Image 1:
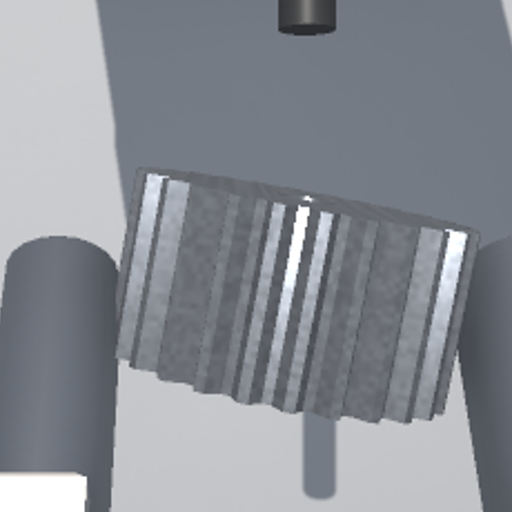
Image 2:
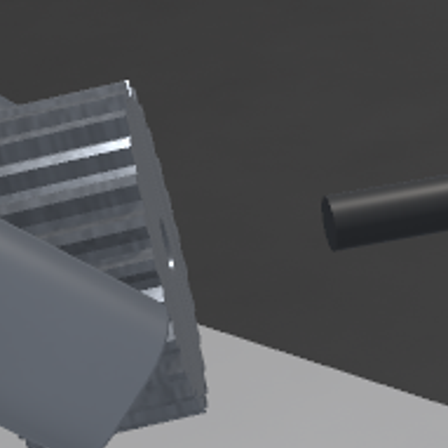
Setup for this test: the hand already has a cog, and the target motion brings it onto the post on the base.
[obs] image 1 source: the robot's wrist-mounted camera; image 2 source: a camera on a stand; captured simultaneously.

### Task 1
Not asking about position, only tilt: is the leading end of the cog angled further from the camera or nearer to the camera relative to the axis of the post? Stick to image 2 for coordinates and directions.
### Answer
Nearer

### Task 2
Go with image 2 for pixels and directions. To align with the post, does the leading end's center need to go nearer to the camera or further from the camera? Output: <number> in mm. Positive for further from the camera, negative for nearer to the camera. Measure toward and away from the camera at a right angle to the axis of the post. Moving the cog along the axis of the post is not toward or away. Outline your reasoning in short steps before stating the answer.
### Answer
Image 2: leading end at (167, 247), post at (329, 223)
Image 1: leading end at (307, 198), post at (307, 29)
Let g be the gap along the axis, d the offset away from image 2's camera, and s the offset downward in image 2
s ≈ -0.5 mm
In image 2 it looks 16.2 mm out along the axis: 0.98 g + 0.2 d = 16.2
In image 1 it looks 0.0 mm across the axis (right is positive): -0.95 d + 0.32 s = 0.0
Solving: g = 16.6 mm, d = -0.2 mm
Answer: 0.2
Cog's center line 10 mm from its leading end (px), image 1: (288, 299)
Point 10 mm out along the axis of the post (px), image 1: (307, 131)
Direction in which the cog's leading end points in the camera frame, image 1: [0.18, -0.98, -0.10]
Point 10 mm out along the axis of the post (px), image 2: (232, 240)
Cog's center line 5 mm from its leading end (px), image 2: (118, 258)
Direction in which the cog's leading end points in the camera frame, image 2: [0.97, -0.22, -0.01]
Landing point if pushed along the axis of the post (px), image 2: (328, 218)
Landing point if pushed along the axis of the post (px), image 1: (307, 28)

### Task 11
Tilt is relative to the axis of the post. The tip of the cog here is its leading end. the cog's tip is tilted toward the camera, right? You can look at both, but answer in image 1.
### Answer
yes

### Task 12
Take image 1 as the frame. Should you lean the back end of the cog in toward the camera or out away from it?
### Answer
toward
